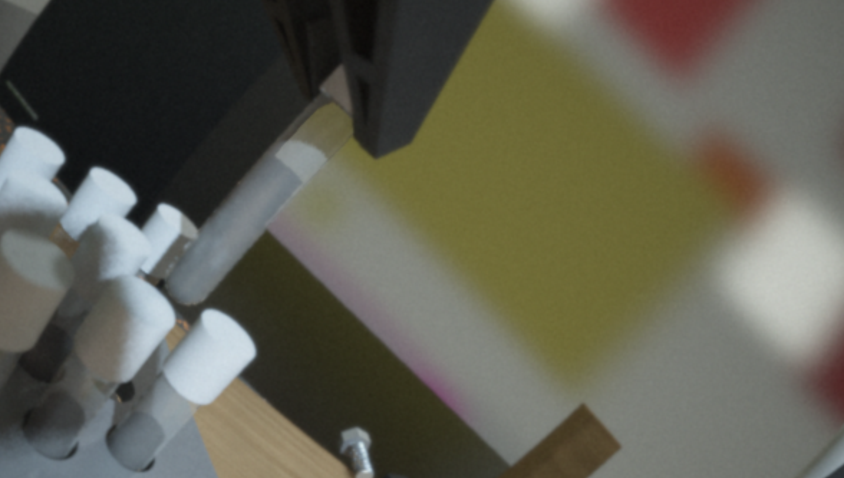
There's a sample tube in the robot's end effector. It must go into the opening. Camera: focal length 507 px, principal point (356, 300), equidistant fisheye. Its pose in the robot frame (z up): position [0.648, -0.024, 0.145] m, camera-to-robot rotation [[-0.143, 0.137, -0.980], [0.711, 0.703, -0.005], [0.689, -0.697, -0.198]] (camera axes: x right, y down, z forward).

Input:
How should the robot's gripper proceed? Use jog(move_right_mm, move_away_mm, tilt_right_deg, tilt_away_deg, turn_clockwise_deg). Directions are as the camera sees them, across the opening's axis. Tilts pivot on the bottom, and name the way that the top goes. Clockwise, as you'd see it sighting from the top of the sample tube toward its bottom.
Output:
jog(0.4, 0.4, 0, 0, 0)

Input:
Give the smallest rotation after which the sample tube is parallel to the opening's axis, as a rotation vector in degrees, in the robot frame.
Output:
[0, 0, 0]

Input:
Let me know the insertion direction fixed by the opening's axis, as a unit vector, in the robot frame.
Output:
[0.00, 0.00, -1.00]

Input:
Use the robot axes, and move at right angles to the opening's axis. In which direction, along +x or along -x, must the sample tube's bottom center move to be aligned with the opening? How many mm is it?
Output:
-x, 0.5 mm

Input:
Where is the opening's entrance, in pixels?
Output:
(112, 381)

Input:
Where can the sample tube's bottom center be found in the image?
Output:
(175, 297)

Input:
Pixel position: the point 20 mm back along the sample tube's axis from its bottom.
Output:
(247, 211)

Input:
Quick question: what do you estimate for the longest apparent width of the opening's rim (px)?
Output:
52 px

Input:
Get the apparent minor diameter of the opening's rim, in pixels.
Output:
31 px

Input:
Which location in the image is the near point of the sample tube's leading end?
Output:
(172, 300)

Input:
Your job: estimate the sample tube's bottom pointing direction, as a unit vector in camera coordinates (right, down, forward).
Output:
[-0.69, 0.70, 0.20]

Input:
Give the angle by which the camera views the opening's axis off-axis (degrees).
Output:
53.4°

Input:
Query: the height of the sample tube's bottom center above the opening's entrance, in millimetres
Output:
23.1 mm

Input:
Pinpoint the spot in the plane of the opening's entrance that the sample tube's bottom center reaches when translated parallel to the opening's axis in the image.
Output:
(110, 381)

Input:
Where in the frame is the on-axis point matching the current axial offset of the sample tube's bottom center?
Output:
(177, 297)

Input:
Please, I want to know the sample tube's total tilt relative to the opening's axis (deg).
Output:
0.2°
